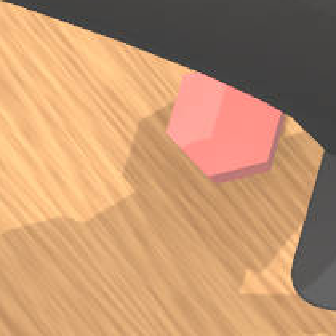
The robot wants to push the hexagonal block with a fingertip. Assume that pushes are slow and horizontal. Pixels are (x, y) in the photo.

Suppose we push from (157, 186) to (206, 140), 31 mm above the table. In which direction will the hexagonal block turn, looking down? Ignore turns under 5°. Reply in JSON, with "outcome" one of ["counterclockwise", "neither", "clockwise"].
{"outcome": "neither"}
